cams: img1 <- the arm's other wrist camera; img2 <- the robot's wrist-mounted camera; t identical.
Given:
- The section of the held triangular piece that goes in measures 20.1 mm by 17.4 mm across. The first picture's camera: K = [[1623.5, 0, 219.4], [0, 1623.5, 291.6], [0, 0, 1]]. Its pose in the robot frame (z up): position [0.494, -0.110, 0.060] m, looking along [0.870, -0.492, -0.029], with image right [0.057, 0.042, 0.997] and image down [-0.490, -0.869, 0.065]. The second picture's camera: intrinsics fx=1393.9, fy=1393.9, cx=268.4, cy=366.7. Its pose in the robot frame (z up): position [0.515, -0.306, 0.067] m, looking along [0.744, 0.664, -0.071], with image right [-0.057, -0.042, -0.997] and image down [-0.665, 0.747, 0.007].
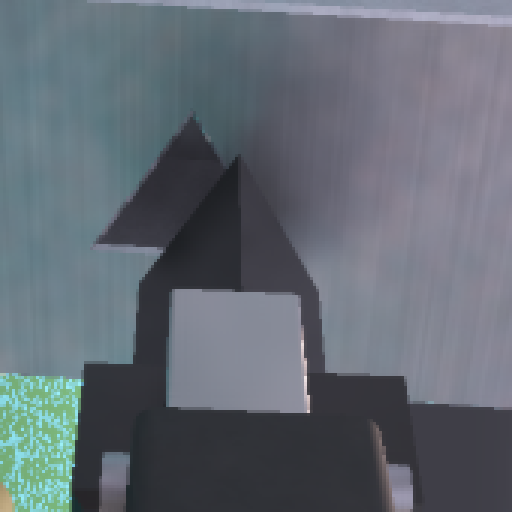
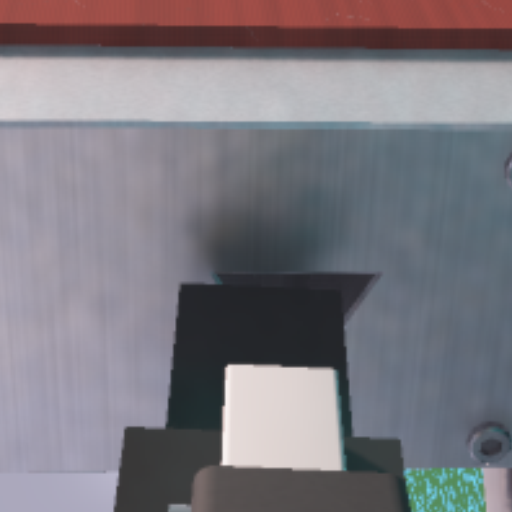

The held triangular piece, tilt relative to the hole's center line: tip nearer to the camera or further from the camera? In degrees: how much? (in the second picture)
nearer, 2.1°

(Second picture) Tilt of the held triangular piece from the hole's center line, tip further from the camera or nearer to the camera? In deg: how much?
nearer, 2.1°

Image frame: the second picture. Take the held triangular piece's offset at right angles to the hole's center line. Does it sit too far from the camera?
No.

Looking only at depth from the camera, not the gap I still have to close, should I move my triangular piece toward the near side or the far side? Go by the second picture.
Toward the far side.

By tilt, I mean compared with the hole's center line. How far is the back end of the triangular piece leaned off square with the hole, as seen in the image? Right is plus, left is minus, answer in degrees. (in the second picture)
-3.9°

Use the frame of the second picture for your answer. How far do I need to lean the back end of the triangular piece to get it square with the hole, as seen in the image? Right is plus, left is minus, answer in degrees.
3.9°

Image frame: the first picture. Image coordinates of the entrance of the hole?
[189, 209]

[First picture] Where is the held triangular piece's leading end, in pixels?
[232, 241]

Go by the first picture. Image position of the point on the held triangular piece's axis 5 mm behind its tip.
[232, 267]

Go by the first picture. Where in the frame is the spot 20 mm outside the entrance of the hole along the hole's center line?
[173, 323]

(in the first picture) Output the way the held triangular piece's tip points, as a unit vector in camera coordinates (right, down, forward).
[0.00, -0.58, 0.81]

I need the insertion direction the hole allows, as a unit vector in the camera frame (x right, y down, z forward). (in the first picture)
[0.06, -0.62, 0.79]

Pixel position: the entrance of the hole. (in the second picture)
[294, 315]

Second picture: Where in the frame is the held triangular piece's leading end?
[258, 322]

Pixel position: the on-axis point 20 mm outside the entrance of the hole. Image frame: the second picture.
[308, 402]

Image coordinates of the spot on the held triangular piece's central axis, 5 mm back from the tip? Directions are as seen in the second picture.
[258, 344]

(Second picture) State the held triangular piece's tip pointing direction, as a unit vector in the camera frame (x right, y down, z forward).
[0.00, -0.58, 0.81]

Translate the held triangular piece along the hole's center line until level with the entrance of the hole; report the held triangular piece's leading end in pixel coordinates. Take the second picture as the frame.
[256, 307]

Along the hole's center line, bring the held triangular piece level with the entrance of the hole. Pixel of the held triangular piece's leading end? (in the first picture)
[234, 221]
